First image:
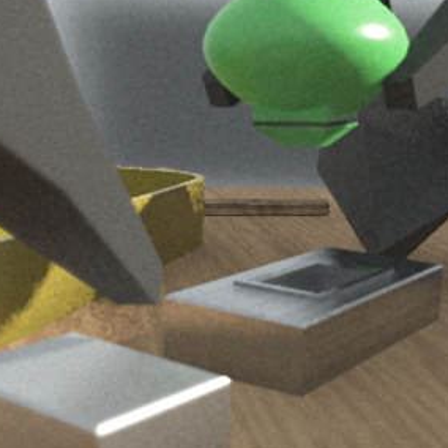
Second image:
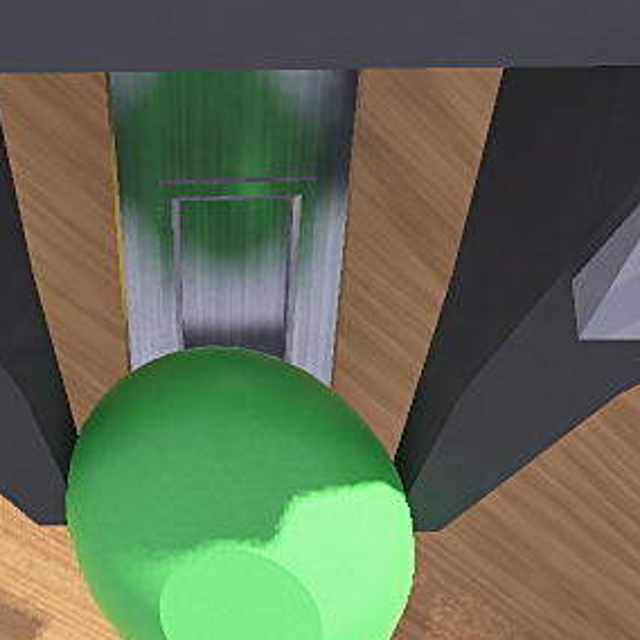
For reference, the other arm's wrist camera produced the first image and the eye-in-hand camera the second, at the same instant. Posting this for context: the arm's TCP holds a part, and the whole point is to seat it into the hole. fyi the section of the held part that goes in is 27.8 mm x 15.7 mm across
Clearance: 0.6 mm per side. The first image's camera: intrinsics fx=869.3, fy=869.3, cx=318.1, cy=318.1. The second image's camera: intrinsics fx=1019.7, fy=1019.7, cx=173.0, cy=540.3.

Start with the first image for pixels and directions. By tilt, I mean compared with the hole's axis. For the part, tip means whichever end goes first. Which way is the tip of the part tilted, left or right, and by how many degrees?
Right, 2 degrees

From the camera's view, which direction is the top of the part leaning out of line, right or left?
Left

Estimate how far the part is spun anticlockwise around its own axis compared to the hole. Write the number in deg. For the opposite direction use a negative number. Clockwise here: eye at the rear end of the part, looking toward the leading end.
+15

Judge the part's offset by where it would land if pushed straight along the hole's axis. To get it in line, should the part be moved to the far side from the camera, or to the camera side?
To the far side from the camera, 6 mm.

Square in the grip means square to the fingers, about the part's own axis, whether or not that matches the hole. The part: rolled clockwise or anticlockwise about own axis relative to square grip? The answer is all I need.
anticlockwise

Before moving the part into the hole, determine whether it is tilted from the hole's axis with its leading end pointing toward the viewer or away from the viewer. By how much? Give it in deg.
toward, 2°

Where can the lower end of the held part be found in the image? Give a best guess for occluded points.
(308, 146)

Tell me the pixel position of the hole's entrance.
(317, 274)

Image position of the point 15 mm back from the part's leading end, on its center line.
(308, 75)

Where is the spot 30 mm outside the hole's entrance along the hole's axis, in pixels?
(323, 145)

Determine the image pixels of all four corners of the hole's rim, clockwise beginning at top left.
(252, 280), (317, 259), (376, 269), (316, 292)

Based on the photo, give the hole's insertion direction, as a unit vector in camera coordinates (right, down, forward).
[-0.05, 0.96, 0.28]

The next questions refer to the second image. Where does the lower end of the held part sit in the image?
(243, 444)

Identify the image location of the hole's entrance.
(235, 290)

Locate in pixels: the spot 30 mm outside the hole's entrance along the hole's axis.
(243, 405)

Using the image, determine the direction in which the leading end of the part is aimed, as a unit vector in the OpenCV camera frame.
[0.05, -0.70, 0.71]

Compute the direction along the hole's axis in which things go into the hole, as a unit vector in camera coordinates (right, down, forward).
[0.01, -0.70, 0.71]

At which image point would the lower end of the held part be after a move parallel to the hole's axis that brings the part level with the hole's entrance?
(235, 325)

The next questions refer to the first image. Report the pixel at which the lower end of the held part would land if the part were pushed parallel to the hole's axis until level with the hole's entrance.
(302, 279)

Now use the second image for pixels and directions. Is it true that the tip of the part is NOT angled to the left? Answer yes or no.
yes

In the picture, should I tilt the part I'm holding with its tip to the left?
Yes
